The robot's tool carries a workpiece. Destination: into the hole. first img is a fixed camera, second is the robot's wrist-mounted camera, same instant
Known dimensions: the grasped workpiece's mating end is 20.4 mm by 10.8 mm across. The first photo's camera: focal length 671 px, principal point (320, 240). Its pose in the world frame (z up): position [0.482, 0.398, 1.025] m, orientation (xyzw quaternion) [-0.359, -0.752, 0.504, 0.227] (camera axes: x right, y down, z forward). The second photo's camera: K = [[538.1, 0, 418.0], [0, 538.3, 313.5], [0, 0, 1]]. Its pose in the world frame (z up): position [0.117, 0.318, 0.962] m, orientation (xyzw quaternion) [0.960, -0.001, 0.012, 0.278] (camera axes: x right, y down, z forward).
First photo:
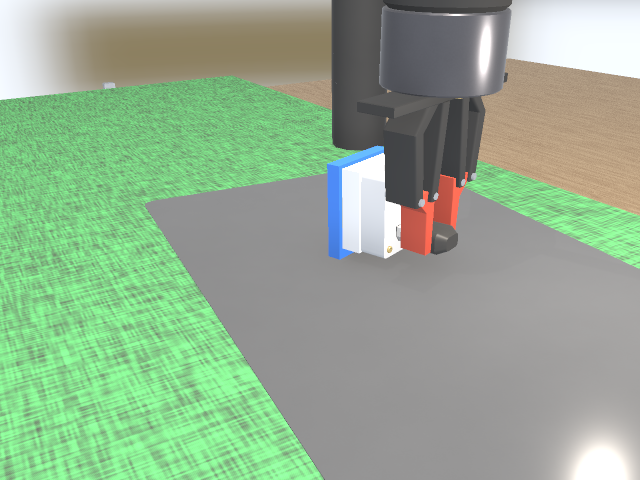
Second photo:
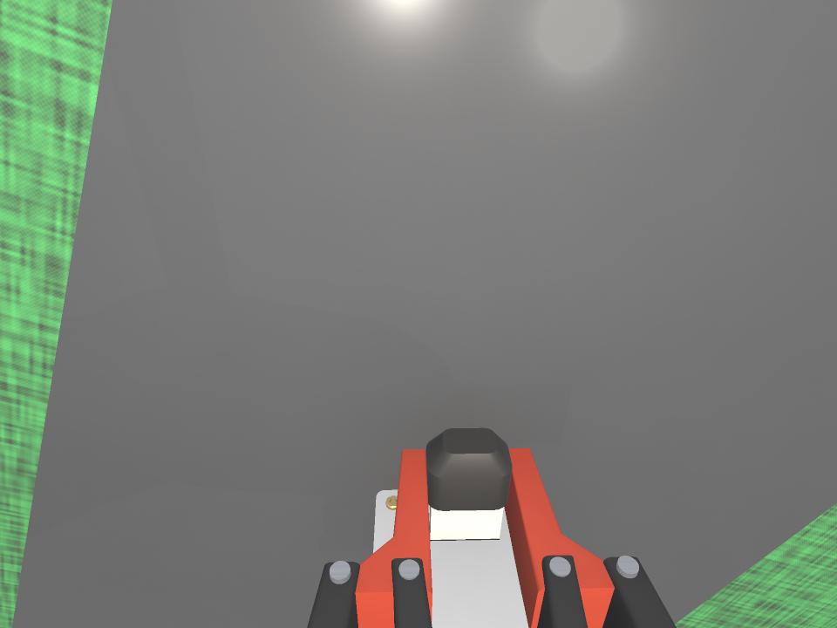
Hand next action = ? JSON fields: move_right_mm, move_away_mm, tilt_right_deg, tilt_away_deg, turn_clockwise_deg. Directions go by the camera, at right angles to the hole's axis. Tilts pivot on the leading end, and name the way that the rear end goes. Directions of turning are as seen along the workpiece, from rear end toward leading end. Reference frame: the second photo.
{"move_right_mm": 0.0, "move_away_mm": 0.1, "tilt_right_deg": 0, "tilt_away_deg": 0, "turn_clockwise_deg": 0}
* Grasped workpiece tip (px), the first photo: (405, 229)
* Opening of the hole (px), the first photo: (404, 229)
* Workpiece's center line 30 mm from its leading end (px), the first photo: (445, 240)
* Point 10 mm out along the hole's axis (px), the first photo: (417, 233)
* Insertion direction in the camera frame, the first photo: [-0.77, -0.23, 0.60]
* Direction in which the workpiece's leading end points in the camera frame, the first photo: [-0.77, -0.23, 0.60]
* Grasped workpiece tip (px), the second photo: (463, 523)
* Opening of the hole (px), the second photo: (463, 524)
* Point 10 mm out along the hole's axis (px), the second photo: (464, 502)
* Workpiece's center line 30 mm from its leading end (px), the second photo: (468, 453)
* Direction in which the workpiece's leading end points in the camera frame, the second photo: [-0.01, 0.84, 0.54]
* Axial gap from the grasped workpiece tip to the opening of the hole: 0.2 mm
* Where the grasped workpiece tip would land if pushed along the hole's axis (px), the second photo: (463, 524)
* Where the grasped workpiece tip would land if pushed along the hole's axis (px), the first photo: (404, 229)
